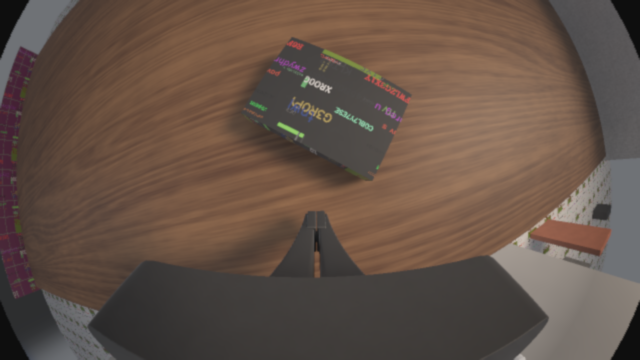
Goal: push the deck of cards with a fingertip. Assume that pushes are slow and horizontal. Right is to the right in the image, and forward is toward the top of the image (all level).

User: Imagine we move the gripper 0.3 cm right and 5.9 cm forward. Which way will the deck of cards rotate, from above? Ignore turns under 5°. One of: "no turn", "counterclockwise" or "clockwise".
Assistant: no turn
